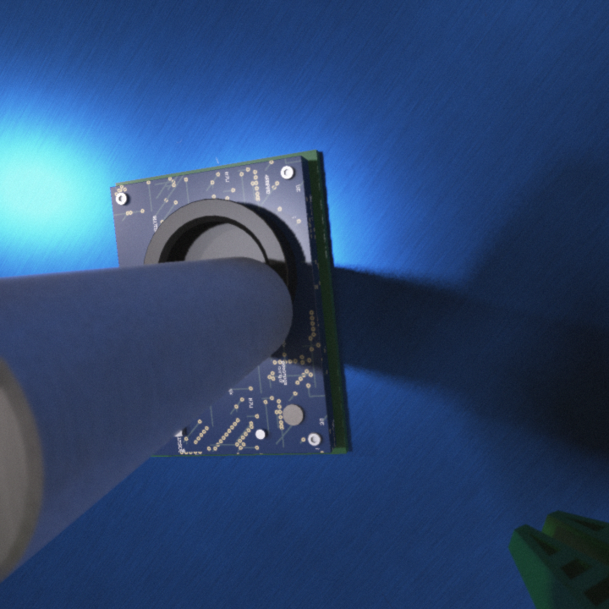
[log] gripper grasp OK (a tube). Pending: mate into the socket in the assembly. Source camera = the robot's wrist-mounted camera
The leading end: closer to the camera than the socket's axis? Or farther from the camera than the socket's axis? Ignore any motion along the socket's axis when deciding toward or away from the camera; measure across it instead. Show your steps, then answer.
Leading end at (239, 310), socket at (212, 278)
Gap along the axis ≈ 9.6 mm
Pushed straight in, it lands at (249, 308)
Its miss has a component of 33.4 px closer to the camera
Scale that way ≈ 2.61 px/mm
Offset = 33.4 / 2.61 = 12.8 mm
So: closer
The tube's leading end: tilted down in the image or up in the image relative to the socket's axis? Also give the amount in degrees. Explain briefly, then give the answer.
Leading end at (239, 310)
50 mm back along its center line: (181, 335)
If it were straight, that would be at (164, 325)
The difference has a component of 10.9 px down in the image
At about 3.99 px/mm, that's 10.9 / 3.99 = 2.7 mm
Its back end leans asin(2.7 / 50) = 3° that way, so its leading end points up in the image
So: up, 3 degrees
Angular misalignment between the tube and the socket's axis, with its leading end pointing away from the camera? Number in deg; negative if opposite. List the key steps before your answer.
If it were straight, the tube would be seen about 22° from end-on
It's seen about 18° from end-on
Its back end leans 22 - 18 = 4° closer to the camera, so its leading end points farther from the camera
So: 4
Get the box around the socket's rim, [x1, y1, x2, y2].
[161, 221, 265, 334]
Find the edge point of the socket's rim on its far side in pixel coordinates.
(161, 284)
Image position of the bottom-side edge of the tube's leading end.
(246, 363)
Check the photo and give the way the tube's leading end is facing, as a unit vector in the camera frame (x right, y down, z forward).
[0.18, -0.11, 0.98]
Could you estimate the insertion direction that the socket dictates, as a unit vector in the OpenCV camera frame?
[0.27, -0.06, 0.96]
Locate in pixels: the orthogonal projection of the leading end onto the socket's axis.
(200, 278)
